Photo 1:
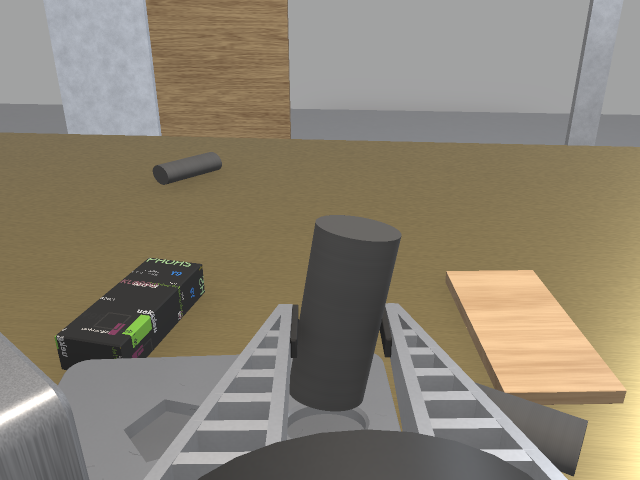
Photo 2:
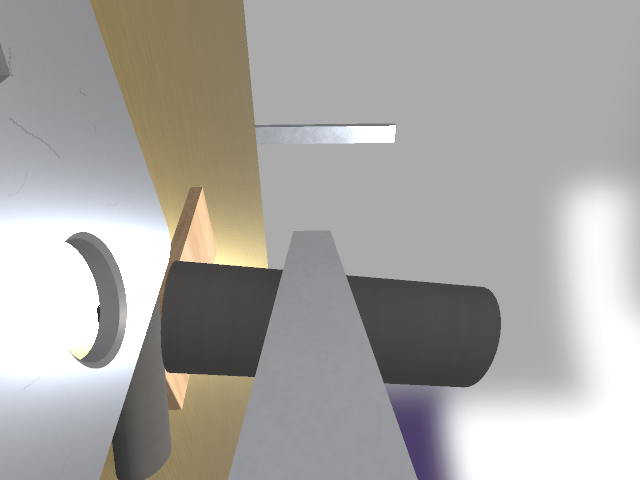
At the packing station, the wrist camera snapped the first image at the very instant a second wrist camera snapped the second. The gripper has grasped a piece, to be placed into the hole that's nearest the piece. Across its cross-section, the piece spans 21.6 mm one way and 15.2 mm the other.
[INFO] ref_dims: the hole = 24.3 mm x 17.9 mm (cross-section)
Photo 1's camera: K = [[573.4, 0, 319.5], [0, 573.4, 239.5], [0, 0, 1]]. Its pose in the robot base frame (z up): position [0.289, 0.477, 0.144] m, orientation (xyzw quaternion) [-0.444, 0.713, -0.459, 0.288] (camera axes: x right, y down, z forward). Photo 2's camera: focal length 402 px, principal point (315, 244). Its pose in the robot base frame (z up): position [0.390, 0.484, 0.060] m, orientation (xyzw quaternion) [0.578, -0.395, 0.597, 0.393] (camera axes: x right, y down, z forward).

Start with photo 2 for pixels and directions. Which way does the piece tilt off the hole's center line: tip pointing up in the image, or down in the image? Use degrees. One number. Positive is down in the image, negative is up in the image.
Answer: -5
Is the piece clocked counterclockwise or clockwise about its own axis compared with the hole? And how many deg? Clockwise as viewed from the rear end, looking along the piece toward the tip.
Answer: 2° clockwise
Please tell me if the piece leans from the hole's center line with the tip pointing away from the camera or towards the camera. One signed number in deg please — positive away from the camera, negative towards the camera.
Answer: -7
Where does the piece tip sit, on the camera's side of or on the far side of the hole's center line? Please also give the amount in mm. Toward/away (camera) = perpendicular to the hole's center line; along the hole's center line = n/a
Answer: 2.3 mm to the camera's side
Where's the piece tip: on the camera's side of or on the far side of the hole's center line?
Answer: Camera's side
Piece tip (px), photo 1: (325, 392)
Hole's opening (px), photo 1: (325, 422)
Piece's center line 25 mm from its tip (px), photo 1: (340, 317)
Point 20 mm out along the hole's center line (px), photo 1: (325, 367)
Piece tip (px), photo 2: (173, 317)
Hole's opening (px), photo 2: (95, 301)
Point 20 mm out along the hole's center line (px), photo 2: (215, 299)
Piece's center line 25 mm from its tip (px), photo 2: (325, 328)
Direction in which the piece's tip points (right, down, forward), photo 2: [-0.99, -0.09, -0.13]
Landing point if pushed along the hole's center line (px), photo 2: (87, 319)
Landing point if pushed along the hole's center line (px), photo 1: (325, 430)
